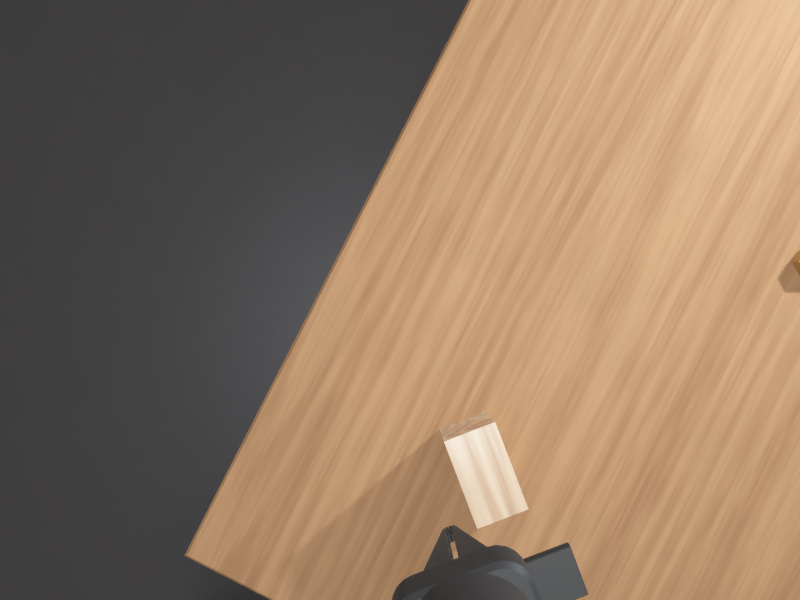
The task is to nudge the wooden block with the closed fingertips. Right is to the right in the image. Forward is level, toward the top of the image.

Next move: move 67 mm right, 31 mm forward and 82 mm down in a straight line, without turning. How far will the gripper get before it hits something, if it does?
About 37 mm
